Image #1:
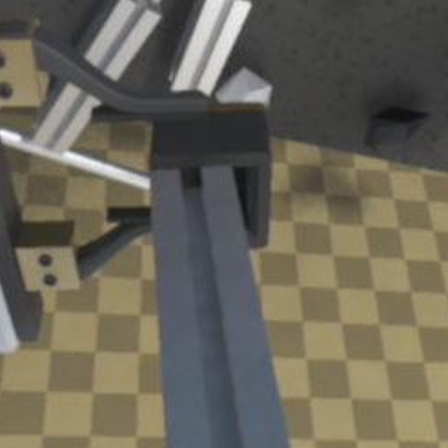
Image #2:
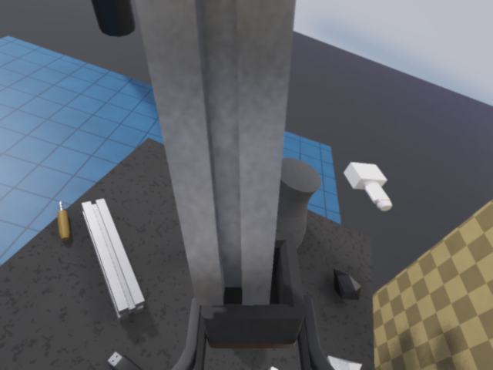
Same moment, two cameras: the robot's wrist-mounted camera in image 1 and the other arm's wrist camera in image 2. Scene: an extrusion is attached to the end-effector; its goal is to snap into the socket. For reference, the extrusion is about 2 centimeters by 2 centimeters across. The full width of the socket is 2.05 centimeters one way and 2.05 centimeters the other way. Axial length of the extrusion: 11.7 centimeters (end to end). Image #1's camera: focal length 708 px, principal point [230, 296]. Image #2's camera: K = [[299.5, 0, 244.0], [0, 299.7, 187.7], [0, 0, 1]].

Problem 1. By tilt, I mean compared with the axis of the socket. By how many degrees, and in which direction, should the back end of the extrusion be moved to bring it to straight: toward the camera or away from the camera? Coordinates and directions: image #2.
5°, toward the camera
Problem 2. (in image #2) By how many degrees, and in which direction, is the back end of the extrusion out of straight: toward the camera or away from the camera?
5°, away from the camera
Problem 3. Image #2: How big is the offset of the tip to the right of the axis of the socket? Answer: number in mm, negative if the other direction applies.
-6
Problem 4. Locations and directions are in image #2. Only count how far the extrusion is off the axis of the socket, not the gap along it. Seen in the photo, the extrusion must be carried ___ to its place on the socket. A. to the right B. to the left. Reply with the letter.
A
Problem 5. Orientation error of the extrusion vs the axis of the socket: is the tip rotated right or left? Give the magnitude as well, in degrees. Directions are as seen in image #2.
0°
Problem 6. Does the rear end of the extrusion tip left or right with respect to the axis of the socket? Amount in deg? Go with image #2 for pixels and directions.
0°
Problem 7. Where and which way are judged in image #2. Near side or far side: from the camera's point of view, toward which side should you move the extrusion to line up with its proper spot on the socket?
Far side
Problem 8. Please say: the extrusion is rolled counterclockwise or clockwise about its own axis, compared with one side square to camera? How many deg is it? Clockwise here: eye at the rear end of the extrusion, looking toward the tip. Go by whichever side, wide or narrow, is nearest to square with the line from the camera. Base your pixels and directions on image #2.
4° clockwise
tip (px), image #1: [191, 202]
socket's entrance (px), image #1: [211, 204]
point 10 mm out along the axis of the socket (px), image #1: [211, 228]
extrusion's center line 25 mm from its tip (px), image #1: [200, 267]
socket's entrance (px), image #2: [252, 270]
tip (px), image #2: [233, 274]
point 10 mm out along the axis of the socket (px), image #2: [252, 253]
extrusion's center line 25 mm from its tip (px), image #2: [231, 214]
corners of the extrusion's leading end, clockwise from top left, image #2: [204, 248], [265, 247], [269, 305], [196, 305]
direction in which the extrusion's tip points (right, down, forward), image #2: [0.01, 0.77, 0.63]
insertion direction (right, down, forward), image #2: [0.00, 0.71, 0.70]
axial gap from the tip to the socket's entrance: 7 mm
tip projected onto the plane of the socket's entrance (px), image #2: [234, 284]
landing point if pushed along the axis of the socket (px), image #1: [192, 186]
